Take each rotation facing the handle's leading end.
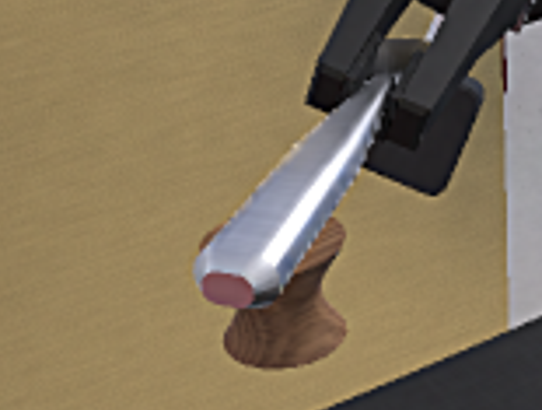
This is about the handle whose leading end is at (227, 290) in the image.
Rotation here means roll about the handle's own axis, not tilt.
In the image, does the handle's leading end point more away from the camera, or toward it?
toward
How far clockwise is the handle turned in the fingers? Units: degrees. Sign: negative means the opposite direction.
-18
